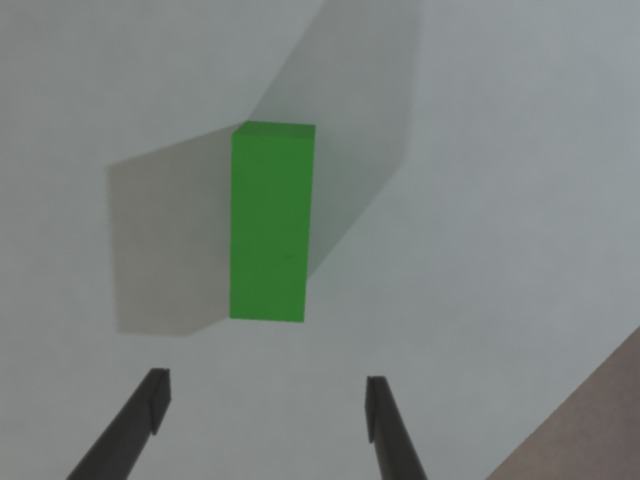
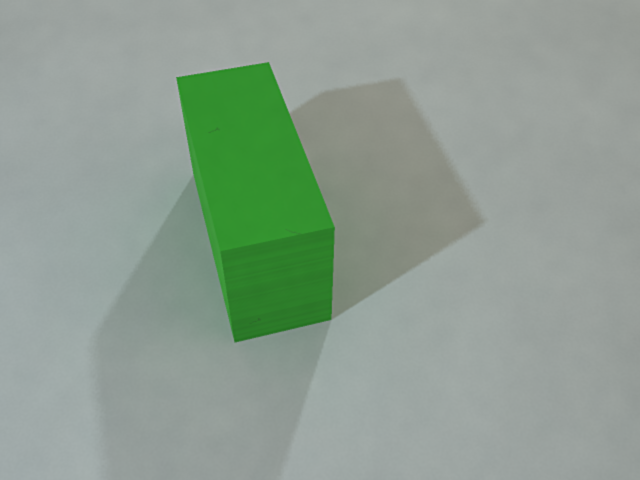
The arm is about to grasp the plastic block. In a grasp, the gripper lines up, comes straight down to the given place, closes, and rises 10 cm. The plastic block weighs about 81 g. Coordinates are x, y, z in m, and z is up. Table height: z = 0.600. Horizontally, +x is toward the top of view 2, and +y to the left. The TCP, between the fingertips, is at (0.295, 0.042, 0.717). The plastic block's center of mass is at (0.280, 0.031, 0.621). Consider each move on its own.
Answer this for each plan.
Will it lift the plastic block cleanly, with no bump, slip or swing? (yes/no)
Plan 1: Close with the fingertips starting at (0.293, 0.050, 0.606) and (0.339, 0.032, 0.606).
no
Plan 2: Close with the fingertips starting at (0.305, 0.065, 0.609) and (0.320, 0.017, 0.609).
yes
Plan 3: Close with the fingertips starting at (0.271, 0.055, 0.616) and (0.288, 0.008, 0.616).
yes
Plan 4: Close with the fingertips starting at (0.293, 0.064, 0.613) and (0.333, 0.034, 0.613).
no
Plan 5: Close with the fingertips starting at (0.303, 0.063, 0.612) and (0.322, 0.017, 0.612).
yes
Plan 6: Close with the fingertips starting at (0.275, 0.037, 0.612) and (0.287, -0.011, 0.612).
no
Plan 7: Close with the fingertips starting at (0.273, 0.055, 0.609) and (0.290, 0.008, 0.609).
yes
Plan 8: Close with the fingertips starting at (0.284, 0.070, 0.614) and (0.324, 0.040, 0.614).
no
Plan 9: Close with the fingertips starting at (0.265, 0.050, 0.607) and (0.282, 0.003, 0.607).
yes
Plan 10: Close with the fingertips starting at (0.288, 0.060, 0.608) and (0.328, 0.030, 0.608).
no
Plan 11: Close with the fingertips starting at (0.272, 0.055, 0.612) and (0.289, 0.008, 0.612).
yes
